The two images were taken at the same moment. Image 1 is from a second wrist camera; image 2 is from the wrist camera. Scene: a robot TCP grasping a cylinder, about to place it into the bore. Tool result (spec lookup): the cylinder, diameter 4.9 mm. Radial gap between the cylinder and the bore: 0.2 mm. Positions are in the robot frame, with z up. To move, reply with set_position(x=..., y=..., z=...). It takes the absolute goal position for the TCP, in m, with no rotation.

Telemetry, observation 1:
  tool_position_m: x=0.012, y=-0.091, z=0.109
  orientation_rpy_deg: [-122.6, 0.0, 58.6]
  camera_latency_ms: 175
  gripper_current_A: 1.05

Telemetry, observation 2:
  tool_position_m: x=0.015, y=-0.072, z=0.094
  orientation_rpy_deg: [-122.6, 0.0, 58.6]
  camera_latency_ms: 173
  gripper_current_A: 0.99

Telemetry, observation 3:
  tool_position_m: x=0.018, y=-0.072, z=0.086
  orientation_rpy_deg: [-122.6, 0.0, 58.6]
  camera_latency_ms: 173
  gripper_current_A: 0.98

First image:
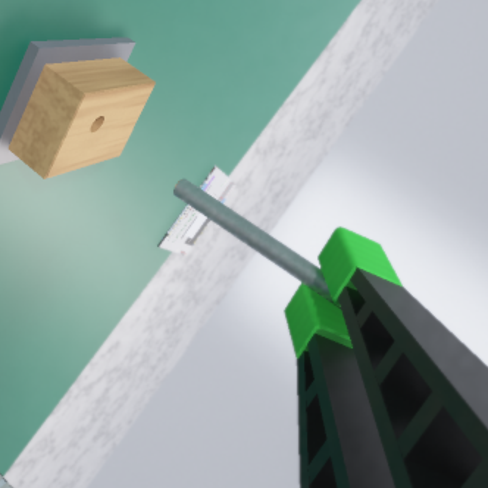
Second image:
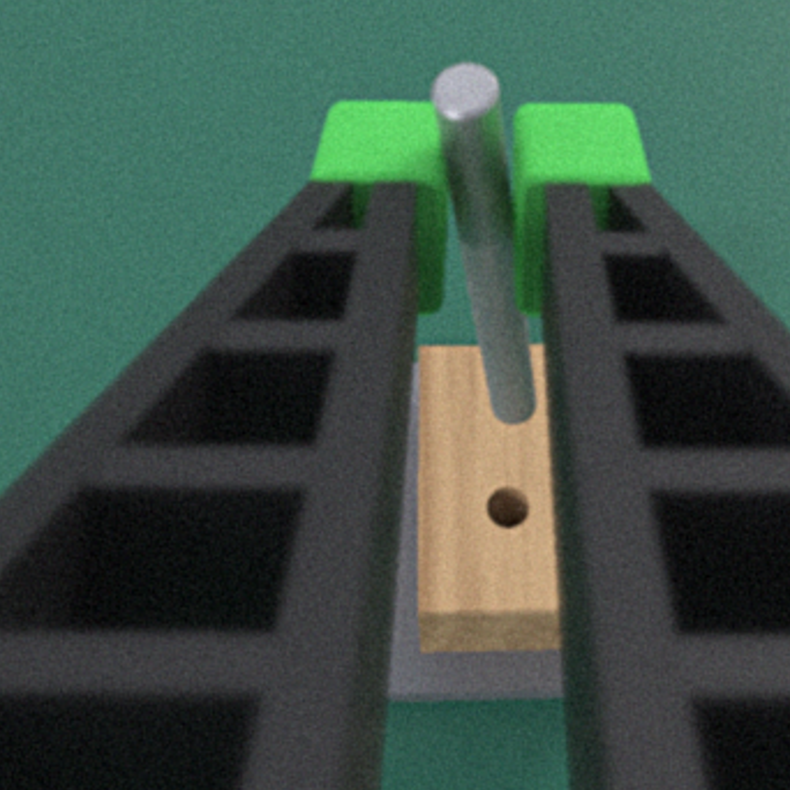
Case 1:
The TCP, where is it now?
x=0.018, y=-0.072, z=0.086
